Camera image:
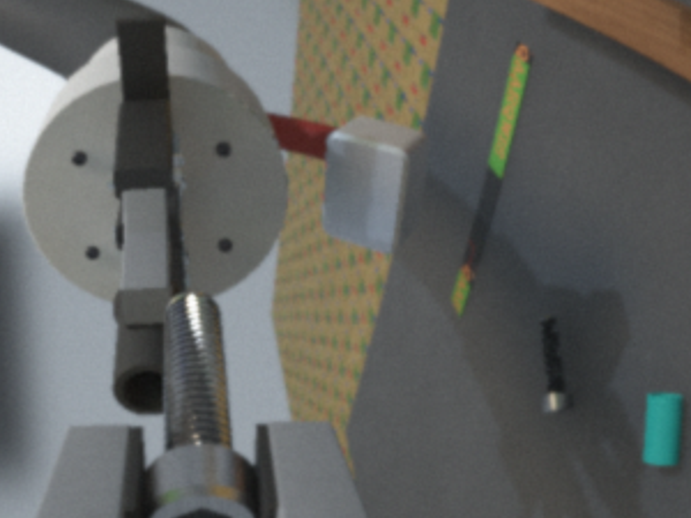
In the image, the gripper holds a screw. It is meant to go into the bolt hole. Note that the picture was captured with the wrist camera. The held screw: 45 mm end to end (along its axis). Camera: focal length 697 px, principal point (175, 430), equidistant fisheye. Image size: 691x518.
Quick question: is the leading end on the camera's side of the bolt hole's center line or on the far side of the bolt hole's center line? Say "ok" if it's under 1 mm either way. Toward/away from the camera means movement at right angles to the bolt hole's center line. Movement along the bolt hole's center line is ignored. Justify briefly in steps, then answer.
Leading end at (192, 313), bolt hole at (148, 391)
Gap along the axis ≈ 11.1 mm
Pushed straight in, it lands at (191, 278)
Its miss has a component of 112.0 px towards the camera
Scale that way ≈ 3.97 px/mm
Offset = 112.0 / 3.97 = 28.2 mm
Final answer: Camera's side

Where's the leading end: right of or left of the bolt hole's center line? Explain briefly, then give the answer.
Leading end at (192, 313), bolt hole at (148, 391)
Gap along the axis ≈ 11.1 mm
Pushed straight in, it lands at (191, 278)
Its miss has a component of 43.4 px right
Scale that way ≈ 5.04 px/mm
Offset = 43.4 / 5.04 = 8.6 mm
Final answer: Right

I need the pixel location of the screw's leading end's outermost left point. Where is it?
(165, 313)

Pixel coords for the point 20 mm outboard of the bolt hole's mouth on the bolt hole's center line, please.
(146, 461)
